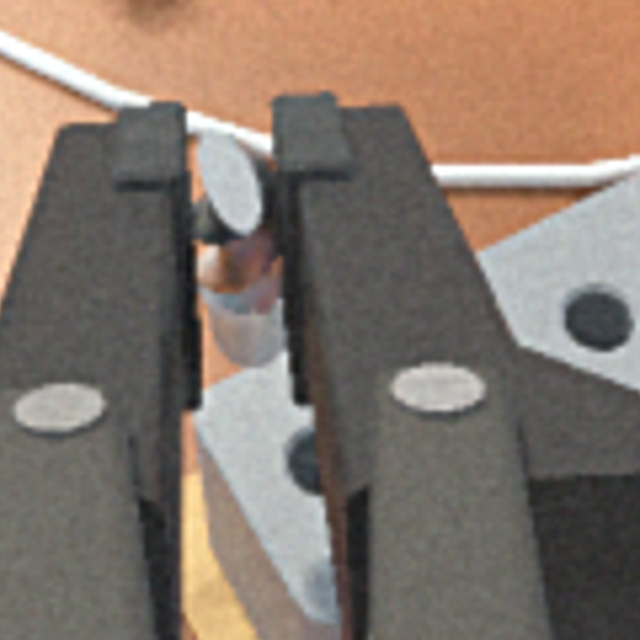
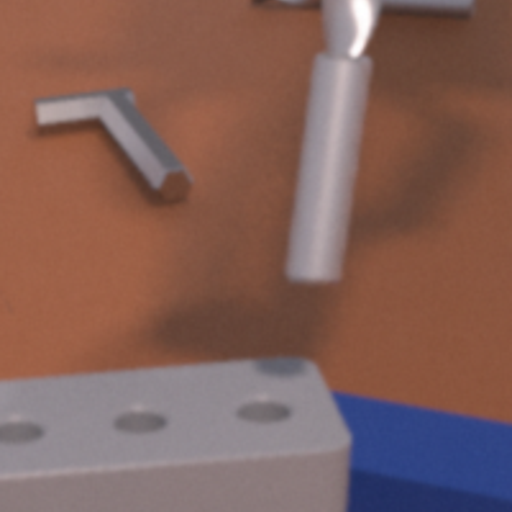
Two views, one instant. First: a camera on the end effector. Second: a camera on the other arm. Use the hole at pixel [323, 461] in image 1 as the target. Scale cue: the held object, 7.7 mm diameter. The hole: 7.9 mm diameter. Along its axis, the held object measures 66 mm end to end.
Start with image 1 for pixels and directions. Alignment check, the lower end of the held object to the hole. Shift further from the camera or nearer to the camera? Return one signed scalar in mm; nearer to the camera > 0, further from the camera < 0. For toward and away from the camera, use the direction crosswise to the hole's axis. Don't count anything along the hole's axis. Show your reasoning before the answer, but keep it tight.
Image 1: bottom at (250, 332), hole at (323, 461)
Image 2: bottom at (311, 282), hole at (263, 408)
Let g be the gap along the axis, d the offset away from image 1's camera, and s the offset to the right in image 1
s ≈ -7.3 mm
In image 1 it looks 12.7 mm out along the axis: 0.41 g + 0.91 d + 0.04 s = 12.7
In image 2 it looks 17.2 mm out along the axis: 0.89 g - 0.43 d + 0.13 s = 17.2
Solving: g = 22.4 mm, d = 4.2 mm
Final answer: 4.2
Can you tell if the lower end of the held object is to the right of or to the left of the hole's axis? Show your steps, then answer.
Bottom at (250, 332), hole at (323, 461)
Gap along the axis ≈ 22.3 mm
Pushed straight in, it lands at (256, 427)
Its miss has a component of 65.7 px to the left
Scale that way ≈ 8.96 px/mm
Offset = 65.7 / 8.96 = 7.3 mm
Final answer: Left
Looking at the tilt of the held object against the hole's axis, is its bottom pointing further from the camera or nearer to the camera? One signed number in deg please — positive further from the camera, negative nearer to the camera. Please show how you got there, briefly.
Bottom at (250, 332)
50 mm back along its center line: (236, 230)
If it were straight, that would be at (231, 32)
The difference has a component of 176.1 px nearer to the camera
At about 10.48 px/mm, that's 176.1 / 10.48 = 16.8 mm
Its top leans asin(16.8 / 50) = 20° that way, so its bottom points further from the camera
Final answer: 20
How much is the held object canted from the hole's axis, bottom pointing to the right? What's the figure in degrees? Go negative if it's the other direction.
0
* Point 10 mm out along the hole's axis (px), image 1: (323, 421)
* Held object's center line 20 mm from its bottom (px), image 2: (333, 131)
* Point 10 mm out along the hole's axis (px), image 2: (266, 345)
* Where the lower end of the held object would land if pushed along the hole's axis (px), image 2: (303, 427)
